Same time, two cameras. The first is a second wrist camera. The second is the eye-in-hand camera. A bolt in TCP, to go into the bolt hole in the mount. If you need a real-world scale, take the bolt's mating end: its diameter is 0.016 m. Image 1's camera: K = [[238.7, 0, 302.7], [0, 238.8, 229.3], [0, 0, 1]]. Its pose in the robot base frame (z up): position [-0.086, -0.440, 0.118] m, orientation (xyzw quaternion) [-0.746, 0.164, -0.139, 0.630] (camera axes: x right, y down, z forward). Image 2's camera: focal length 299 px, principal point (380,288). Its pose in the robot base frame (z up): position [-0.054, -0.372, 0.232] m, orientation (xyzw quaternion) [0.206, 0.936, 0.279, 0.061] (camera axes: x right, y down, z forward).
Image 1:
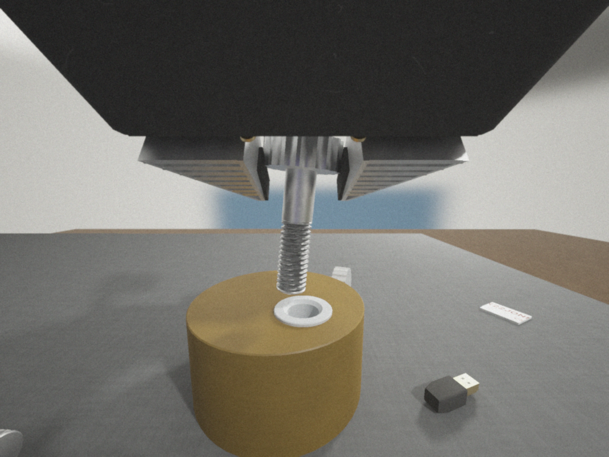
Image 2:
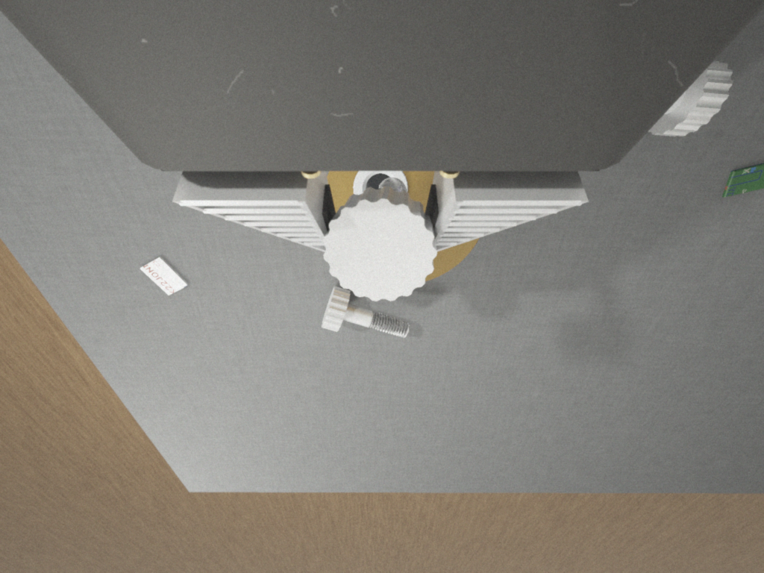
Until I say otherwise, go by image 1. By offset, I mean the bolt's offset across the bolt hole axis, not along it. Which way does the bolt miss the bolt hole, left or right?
left
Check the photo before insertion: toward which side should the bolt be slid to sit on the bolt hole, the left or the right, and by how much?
The right, 7 mm
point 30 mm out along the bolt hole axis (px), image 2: (380,206)
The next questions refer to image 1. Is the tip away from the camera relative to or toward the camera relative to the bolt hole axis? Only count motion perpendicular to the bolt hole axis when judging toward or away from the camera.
toward
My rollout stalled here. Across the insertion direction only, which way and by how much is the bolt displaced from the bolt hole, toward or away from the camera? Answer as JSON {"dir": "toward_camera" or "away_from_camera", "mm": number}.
{"dir": "toward_camera", "mm": 2}
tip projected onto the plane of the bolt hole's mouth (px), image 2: (391,185)
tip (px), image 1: (290,288)
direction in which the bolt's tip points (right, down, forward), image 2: [0.09, -0.55, 0.83]
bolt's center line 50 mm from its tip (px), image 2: (385,226)
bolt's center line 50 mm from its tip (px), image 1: (299,194)
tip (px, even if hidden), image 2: (392,191)
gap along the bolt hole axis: 12 mm
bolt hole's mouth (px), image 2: (380,189)
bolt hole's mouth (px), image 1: (303,307)
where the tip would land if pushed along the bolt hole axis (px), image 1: (291,309)
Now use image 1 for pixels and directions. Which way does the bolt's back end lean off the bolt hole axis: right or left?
right
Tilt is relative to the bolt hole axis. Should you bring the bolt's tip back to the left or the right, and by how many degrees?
The right, 5°
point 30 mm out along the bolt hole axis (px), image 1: (303,255)
